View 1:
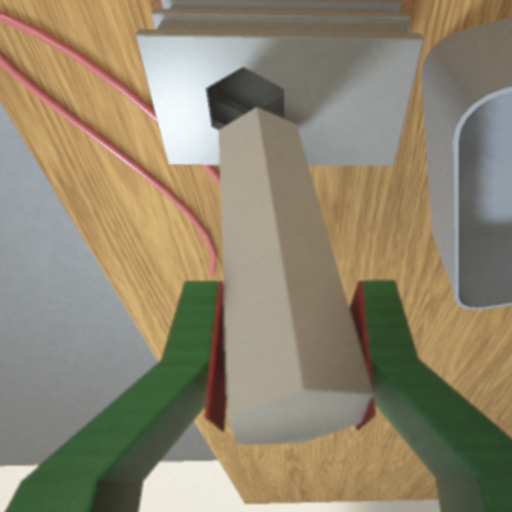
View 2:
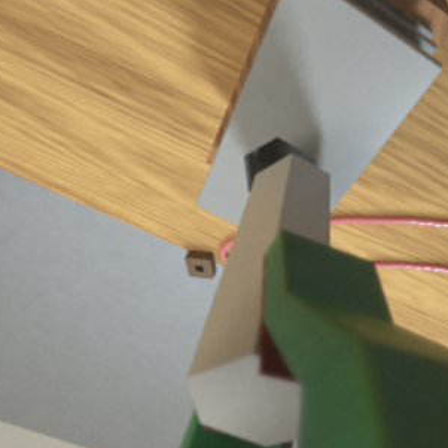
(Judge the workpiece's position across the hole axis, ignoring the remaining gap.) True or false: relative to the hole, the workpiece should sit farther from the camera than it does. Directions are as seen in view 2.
True
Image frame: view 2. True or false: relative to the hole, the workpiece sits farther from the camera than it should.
False
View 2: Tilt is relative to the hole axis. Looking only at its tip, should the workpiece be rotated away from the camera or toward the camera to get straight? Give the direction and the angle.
Toward the camera, 8°
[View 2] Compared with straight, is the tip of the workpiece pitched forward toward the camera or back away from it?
The tip is pitched back away from the camera.
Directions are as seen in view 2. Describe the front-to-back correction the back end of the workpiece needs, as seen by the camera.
Leaning away from the camera
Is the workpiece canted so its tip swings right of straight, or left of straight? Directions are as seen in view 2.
Left
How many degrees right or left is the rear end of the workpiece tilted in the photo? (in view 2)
2° right.
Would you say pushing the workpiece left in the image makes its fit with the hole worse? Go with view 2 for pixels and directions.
No
